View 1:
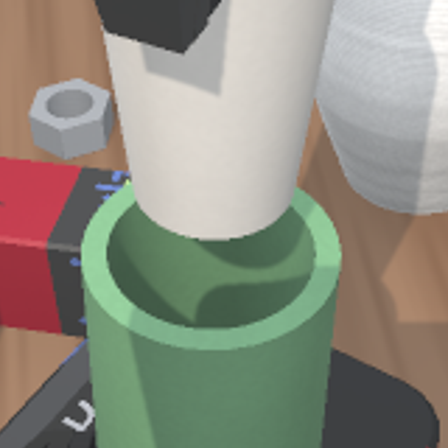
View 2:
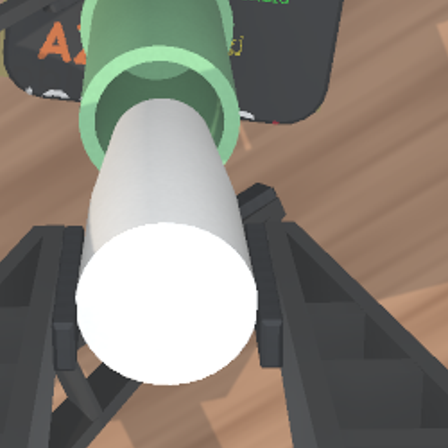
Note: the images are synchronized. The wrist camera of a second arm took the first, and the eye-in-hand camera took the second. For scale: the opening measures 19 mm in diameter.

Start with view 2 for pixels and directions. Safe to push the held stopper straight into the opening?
Yes. It's lined up and straight, so push it straight in.
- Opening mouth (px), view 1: (211, 250)
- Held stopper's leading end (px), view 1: (213, 182)
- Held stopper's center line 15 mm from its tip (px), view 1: (215, 42)
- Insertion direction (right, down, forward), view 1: [-0.03, 0.71, 0.70]
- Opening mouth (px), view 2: (159, 122)
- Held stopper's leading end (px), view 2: (161, 144)
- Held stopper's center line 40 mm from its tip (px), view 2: (165, 287)
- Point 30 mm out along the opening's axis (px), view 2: (162, 213)
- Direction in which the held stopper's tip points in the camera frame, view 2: [0.02, -0.31, 0.95]
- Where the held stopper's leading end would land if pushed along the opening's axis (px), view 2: (160, 122)
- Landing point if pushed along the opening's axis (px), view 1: (213, 248)
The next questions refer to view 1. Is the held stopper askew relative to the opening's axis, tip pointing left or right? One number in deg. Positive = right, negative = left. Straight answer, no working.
0
